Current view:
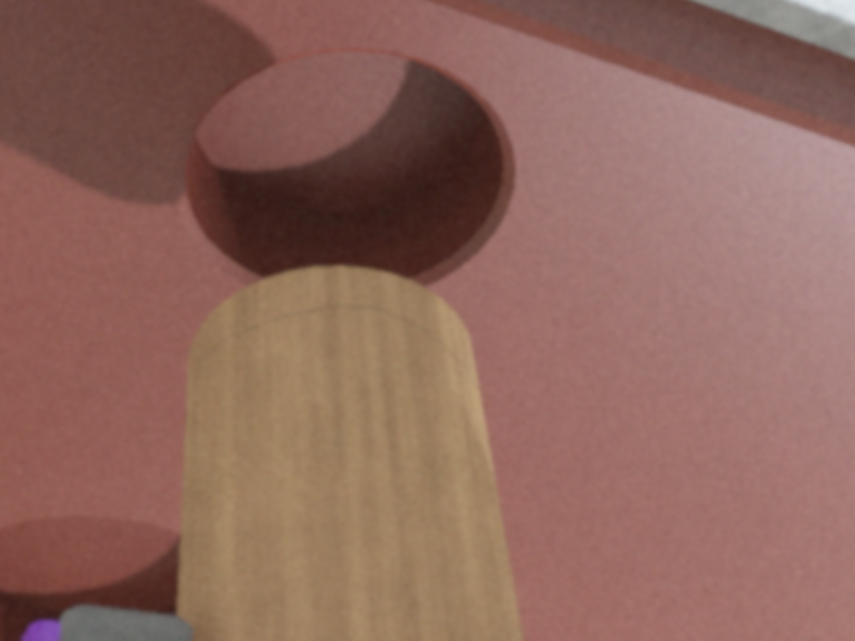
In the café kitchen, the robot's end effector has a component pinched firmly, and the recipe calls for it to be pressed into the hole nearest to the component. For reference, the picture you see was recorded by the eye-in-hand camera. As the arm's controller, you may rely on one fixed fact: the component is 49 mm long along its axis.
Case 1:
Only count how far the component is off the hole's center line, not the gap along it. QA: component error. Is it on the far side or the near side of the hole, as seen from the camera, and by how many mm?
Far side, 1.1 mm
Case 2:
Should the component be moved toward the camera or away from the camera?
toward the camera
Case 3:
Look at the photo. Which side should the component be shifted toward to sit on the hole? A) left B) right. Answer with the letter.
B
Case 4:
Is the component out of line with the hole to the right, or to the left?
left
